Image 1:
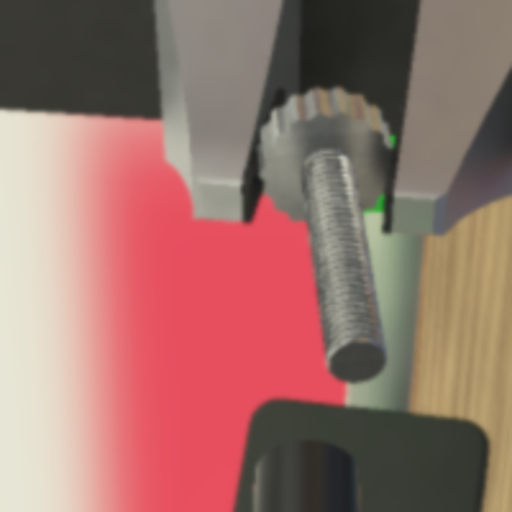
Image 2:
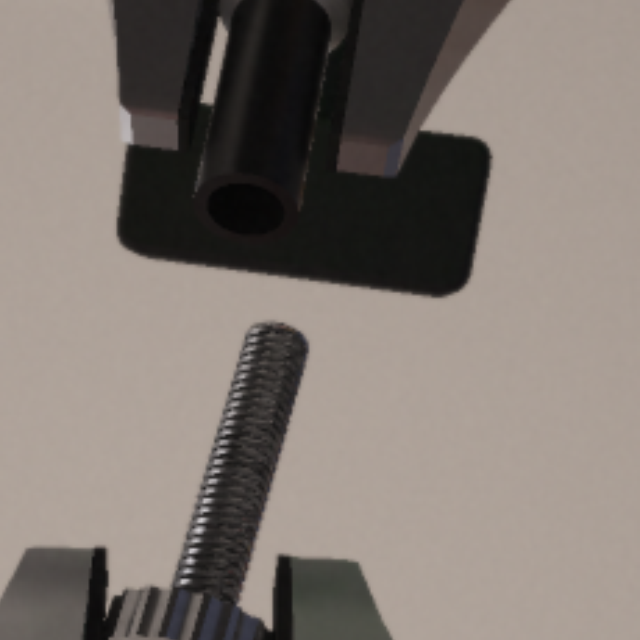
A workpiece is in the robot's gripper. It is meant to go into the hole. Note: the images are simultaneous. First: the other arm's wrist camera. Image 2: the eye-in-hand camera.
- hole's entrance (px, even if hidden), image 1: [307, 474]
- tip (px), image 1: [357, 362]
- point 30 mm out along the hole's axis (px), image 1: [307, 254]
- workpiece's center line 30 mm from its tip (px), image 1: [326, 163]
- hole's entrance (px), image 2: [245, 209]
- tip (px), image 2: [278, 340]
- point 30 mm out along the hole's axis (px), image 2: [186, 509]
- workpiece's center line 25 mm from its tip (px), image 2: [205, 590]
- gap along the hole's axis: 10.3 mm
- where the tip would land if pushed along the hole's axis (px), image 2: [295, 245]
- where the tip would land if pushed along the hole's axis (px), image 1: [359, 445]
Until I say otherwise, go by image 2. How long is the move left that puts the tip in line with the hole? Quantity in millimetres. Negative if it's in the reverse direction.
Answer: 4.9
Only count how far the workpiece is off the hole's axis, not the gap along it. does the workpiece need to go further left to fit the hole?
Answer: yes
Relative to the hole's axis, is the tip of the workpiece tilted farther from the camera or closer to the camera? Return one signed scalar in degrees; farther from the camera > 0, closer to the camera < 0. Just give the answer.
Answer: 0
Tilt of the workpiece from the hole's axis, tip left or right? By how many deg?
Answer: right, 5 degrees
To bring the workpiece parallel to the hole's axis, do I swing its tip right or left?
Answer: left
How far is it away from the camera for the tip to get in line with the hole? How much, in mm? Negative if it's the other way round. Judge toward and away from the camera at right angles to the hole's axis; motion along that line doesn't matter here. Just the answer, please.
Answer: -3.6
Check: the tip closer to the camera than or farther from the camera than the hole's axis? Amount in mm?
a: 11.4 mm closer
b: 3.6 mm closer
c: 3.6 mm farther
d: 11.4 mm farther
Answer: c
